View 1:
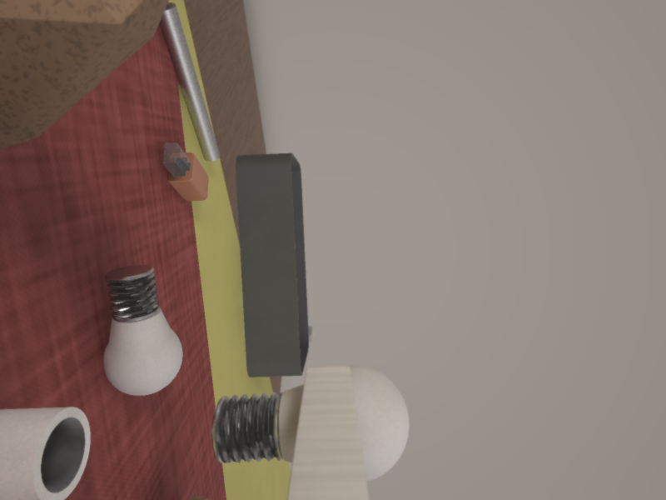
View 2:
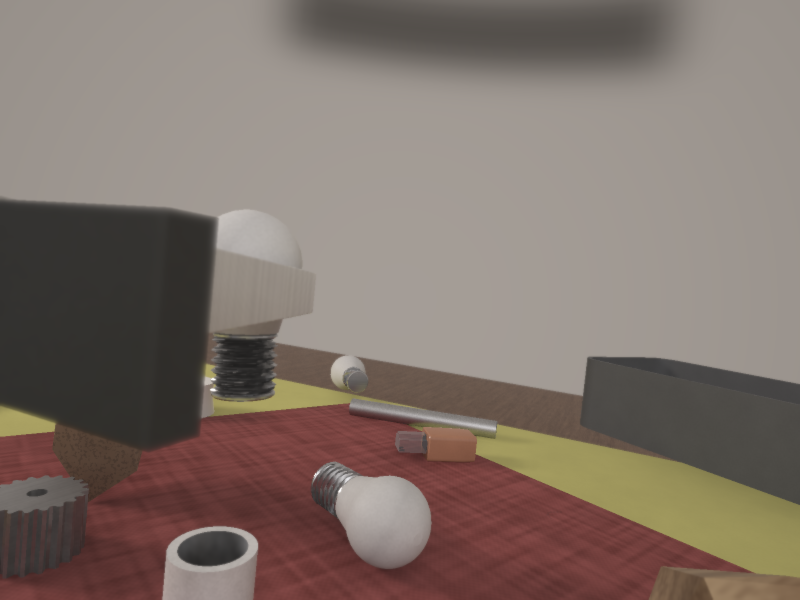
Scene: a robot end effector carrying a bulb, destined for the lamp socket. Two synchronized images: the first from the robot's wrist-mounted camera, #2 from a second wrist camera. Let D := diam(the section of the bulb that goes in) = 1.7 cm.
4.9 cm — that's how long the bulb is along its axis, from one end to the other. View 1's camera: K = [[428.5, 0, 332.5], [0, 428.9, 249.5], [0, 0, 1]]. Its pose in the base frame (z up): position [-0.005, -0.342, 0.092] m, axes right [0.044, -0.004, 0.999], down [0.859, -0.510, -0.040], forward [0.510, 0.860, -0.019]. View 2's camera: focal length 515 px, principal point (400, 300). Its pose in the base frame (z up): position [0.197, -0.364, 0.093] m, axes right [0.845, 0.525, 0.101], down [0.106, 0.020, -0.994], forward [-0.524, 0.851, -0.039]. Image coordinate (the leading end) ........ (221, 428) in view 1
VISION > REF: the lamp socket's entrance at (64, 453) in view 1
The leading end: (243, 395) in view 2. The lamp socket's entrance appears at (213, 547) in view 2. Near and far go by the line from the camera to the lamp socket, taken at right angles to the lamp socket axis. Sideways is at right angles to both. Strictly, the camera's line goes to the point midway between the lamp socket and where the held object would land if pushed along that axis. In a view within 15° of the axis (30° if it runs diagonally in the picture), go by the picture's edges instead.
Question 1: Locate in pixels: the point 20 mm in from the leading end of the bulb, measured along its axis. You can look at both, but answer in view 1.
(296, 424)
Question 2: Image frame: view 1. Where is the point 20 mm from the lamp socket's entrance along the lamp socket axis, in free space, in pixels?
(142, 451)
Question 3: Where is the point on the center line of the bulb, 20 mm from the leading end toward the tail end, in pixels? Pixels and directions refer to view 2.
(246, 320)
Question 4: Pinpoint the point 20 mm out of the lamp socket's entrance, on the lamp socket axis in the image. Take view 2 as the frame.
(220, 471)
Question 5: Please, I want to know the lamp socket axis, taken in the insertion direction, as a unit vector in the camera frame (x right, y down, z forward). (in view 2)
[-0.10, 0.99, 0.04]
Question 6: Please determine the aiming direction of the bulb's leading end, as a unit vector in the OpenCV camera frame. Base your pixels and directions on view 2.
[-0.04, 1.00, 0.02]
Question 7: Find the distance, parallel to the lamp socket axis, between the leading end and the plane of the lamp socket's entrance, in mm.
39.1 mm
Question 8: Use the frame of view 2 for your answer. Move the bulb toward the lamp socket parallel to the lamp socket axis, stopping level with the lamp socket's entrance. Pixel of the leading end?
(230, 538)
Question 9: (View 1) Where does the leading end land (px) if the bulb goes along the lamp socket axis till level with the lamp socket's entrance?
(75, 433)
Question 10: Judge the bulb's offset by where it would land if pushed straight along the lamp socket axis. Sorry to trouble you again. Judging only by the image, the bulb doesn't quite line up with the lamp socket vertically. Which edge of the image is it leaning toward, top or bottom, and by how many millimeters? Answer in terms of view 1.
Top, 4.8 mm
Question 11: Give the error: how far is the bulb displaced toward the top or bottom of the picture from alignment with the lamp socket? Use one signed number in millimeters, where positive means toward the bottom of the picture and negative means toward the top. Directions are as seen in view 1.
-4.8 mm
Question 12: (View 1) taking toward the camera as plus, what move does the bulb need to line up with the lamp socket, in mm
+3.1 mm
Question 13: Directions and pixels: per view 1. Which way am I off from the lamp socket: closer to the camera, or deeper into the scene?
Deeper into the scene.
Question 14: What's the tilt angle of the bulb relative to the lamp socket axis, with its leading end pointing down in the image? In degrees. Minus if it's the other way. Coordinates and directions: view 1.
+1.3
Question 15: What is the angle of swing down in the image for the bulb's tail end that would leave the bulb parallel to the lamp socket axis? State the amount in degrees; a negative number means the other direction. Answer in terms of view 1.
+1.3
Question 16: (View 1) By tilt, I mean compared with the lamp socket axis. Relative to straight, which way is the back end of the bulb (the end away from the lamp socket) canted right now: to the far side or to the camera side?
Camera side
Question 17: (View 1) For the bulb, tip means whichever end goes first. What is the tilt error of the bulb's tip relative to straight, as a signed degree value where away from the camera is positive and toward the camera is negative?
+3.1°
